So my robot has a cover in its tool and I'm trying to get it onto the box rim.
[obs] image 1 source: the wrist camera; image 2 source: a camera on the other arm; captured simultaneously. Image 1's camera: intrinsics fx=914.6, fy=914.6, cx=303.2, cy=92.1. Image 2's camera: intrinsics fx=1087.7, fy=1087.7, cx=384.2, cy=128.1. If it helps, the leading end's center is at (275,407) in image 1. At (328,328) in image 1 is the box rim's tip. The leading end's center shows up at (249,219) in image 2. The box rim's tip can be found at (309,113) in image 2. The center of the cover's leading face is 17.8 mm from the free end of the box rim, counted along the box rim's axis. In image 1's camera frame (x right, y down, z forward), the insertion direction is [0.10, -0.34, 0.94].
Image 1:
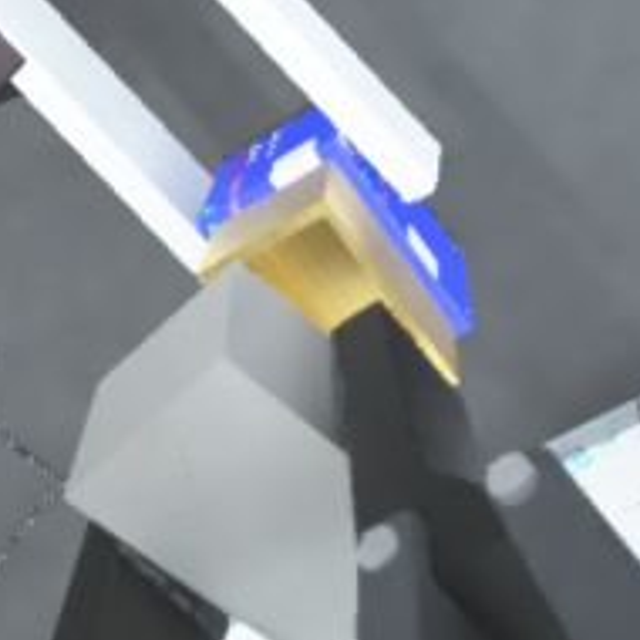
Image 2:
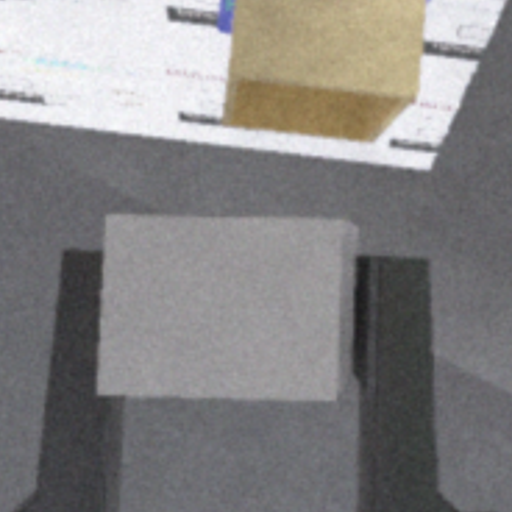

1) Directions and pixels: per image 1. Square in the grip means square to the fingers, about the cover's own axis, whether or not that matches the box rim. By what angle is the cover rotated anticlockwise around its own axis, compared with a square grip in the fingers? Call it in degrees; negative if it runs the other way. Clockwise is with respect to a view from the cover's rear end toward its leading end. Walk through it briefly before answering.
Across its leading end, its midline runs from (165,321) to (376,488)
Square in the fingers, that would run from (182,308) to (359,499)
So it's rolled about 9° anticlockwise
Answer: 9
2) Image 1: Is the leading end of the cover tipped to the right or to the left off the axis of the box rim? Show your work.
Leading end at (275,407)
20 mm back along its center line: (271,506)
If it were straight, that would be at (256,504)
The difference has a component of 15.0 px to the right
At about 7.3 px/mm, that's 15.0 / 7.3 = 2.1 mm
Its rear end leans asin(2.1 / 20) = 6° that way, so its leading end points to the left
Answer: left
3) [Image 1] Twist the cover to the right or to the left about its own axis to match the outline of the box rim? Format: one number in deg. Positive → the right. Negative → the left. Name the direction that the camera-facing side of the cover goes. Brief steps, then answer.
Across its leading end, its midline runs from (165,321) to (376,488)
Matched to the box rim, that would run from (186,305) to (356,501)
So it's rolled about 11° to the left
Answer: 11
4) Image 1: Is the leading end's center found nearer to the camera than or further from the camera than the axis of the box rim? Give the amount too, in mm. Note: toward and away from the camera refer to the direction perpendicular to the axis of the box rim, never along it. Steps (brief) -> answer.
Image 1: leading end at (275,407), box rim at (328,328)
Image 2: leading end at (249,219), box rim at (309,113)
Let g be the gap along the axis, d the offset away from image 1's camera, and s the offset to the right in image 1
s ≈ -6.6 mm
In image 1 it looks 13.2 mm out along the axis: 0.57 g + 0.82 d + 0.03 s = 13.2
In image 2 it looks 17.0 mm out along the axis: 0.98 g + 0.14 d + 0.14 s = 17.0
Solving: g = 17.7 mm, d = 4.0 mm
Answer: 4.0 mm further
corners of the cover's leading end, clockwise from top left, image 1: (99,381), (235,257), (446,433), (309,539)
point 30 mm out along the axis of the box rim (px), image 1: (313,449)
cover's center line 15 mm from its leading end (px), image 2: (245,319)
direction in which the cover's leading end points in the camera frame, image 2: [0.02, -0.99, 0.11]
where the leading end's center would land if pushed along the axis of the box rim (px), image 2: (262,105)
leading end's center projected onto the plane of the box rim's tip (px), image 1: (288,341)
